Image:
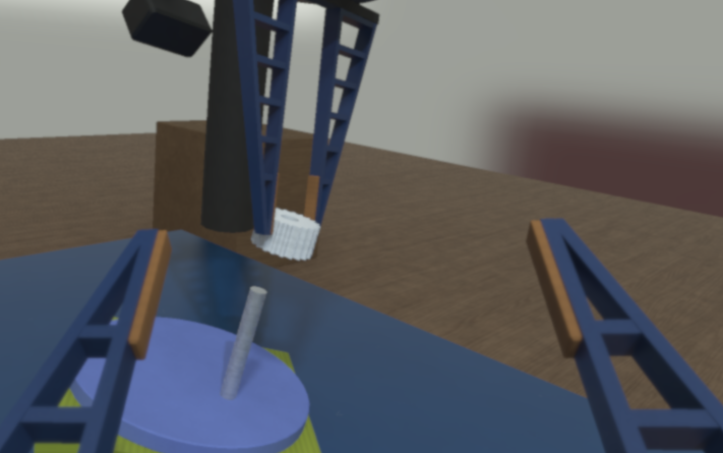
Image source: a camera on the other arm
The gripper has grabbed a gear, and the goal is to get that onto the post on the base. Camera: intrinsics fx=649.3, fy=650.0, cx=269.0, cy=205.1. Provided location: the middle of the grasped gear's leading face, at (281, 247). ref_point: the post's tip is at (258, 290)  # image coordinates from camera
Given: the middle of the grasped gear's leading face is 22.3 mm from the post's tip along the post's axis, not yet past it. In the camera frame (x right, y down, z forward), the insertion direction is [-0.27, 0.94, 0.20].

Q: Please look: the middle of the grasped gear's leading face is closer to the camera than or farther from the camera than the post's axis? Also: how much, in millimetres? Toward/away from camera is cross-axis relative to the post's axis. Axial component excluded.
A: Farther, 4 mm
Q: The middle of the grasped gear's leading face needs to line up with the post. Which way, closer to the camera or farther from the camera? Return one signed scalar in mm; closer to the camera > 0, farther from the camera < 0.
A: 4
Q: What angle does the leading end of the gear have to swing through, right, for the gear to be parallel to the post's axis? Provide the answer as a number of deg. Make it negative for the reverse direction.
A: 0
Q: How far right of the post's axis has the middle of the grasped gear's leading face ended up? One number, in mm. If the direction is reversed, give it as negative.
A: 5
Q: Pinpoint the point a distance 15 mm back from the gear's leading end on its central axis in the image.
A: (289, 218)
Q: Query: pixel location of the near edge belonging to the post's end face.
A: (257, 292)
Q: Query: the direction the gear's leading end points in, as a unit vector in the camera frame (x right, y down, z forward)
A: [-0.27, 0.94, 0.20]
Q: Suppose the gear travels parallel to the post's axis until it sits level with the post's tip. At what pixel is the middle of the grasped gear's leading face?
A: (268, 290)
